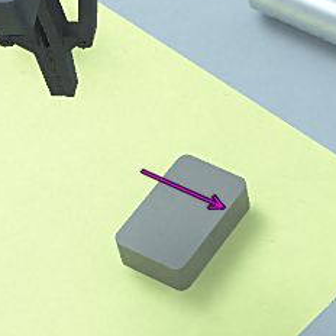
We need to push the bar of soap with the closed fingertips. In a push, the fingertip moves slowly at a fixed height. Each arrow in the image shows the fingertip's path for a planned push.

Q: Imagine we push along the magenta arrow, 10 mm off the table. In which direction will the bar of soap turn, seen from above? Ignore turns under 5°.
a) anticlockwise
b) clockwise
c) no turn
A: b
